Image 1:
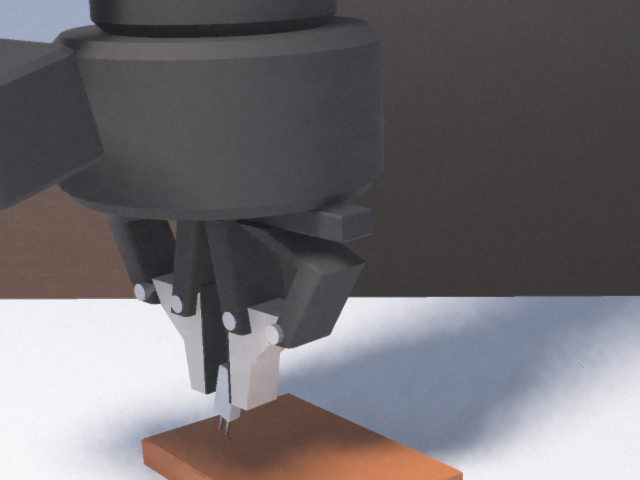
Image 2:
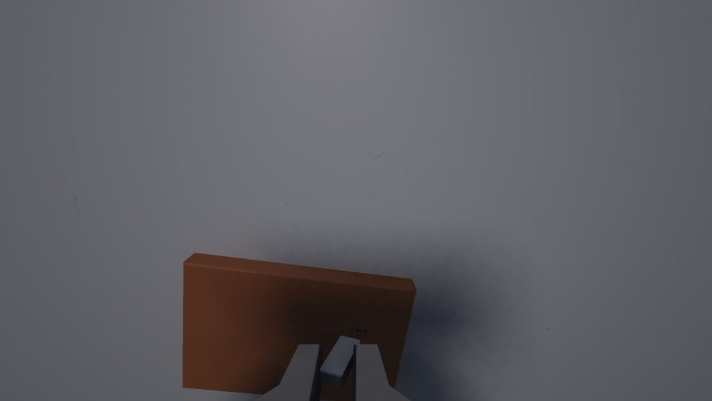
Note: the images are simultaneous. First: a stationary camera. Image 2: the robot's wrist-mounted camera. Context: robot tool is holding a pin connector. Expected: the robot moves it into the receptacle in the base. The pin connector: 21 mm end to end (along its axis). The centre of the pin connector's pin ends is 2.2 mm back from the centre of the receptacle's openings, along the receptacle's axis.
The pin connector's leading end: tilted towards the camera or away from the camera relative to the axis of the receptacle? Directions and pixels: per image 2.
Away

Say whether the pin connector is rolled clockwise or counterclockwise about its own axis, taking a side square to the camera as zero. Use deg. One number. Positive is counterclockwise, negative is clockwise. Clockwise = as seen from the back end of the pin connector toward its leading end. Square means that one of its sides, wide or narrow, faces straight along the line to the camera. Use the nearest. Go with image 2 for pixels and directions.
25

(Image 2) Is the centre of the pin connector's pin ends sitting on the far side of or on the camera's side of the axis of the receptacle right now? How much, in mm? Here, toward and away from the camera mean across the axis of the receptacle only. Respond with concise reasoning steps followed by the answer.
Image 2: leading end at [357, 330], receptacle at [361, 331]
Image 1: leading end at [223, 432], receptacle at [227, 436]
Let g be the gap along the axis, d the offset away from image 2's camera, and s the offset to the right in image 2
s ≈ -1.3 mm
In image 2 it looks -0.4 mm out along the axis: 0.63 g + 0.78 d + 0.01 s = -0.4
In image 1 it looks 1.1 mm out along the axis: 0.92 g + 0.25 d + 0.29 s = 1.1
Solving: g = 2.2 mm, d = -2.3 mm
Answer: 2.3 mm to the camera's side

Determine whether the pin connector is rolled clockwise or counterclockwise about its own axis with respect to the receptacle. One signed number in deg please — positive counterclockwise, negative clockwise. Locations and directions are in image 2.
9
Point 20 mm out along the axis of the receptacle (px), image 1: [220, 363]
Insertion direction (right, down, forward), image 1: [0.06, 0.97, 0.24]
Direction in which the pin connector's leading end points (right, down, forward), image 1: [-0.15, 0.85, 0.51]
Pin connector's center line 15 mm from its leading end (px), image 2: [339, 363]
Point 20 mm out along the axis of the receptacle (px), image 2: [365, 384]
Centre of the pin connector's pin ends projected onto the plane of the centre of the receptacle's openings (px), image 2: [357, 325]
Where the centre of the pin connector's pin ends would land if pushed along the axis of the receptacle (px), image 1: [224, 440]

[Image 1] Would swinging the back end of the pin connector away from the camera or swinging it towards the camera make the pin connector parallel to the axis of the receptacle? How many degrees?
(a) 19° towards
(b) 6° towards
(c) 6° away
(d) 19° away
d

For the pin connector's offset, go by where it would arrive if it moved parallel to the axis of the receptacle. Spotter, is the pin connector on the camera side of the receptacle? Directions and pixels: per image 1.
Yes

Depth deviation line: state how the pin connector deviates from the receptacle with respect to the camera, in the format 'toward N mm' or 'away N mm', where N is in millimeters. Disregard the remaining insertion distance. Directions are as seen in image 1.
toward 2.4 mm
